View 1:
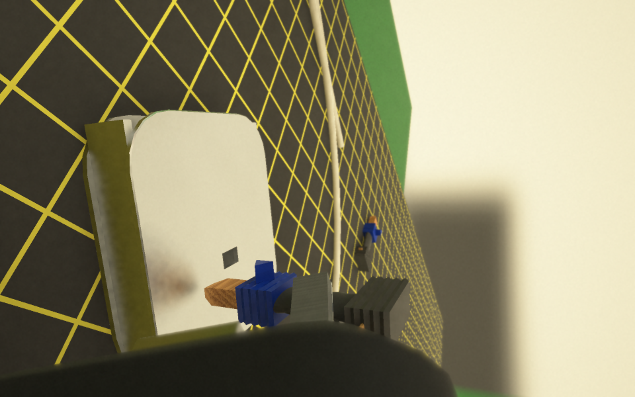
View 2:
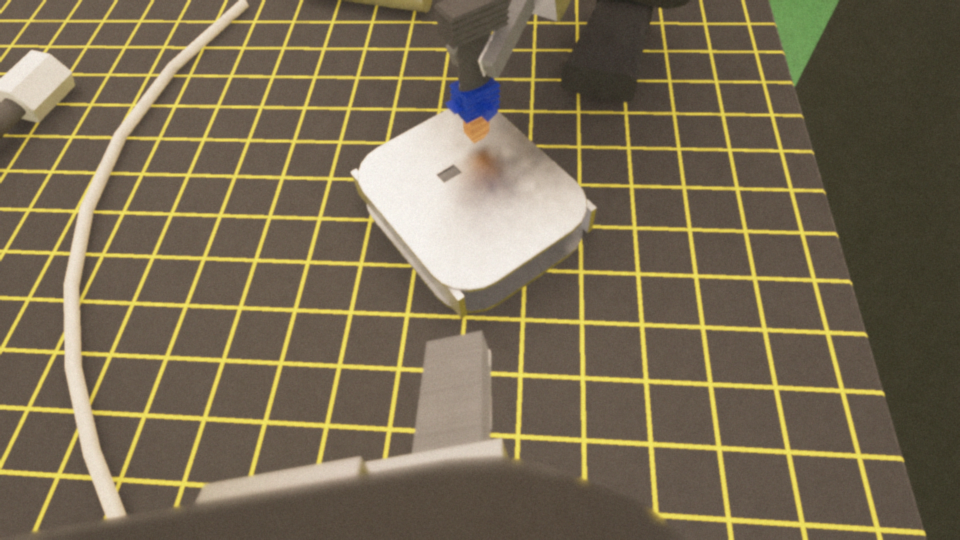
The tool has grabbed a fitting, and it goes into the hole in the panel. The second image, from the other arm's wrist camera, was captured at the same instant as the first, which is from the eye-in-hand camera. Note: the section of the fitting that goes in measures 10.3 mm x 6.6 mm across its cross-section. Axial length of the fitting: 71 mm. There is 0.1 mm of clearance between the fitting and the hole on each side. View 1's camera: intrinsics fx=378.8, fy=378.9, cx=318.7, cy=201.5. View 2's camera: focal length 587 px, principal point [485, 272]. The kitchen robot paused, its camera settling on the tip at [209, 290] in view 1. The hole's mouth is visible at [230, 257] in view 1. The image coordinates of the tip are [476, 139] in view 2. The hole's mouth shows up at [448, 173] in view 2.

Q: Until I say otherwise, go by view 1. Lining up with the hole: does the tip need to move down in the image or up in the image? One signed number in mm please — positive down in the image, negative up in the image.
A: -13.2
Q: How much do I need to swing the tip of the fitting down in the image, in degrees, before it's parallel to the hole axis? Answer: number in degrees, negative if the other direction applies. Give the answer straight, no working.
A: 1
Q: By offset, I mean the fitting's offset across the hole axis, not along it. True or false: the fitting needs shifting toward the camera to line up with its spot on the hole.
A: False
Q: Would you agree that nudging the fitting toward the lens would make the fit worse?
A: Yes
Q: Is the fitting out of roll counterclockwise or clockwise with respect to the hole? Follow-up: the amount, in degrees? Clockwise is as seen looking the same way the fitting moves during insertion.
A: Clockwise, 2 deg
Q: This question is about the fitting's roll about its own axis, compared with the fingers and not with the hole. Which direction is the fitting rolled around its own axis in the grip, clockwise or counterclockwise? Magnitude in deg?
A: Clockwise, 27 deg
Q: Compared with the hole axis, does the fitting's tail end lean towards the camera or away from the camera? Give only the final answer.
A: Towards
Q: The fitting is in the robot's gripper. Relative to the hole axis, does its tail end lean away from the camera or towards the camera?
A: Towards
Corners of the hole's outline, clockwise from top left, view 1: [222, 253], [236, 246], [238, 261], [224, 269]
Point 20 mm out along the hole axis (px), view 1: [271, 259]
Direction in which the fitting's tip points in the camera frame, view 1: [-0.90, 0.00, 0.43]
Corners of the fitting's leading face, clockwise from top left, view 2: [469, 139], [479, 134], [483, 138], [474, 143]
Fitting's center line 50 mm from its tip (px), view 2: [473, 48]
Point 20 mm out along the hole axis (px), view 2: [444, 143]
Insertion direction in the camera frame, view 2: [0.05, 0.52, 0.85]
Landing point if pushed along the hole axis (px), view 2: [477, 145]
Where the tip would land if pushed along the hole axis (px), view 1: [199, 289]
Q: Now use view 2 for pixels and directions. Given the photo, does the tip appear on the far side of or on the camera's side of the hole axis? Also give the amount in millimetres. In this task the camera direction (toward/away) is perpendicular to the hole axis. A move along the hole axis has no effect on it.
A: Far side, 15.5 mm
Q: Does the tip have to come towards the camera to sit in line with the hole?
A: Yes
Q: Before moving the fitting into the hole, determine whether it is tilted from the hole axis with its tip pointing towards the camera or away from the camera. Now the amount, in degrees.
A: Towards, 1 deg
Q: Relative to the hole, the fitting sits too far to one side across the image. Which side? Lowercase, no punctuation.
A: right
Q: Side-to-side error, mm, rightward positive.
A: 14.9 mm
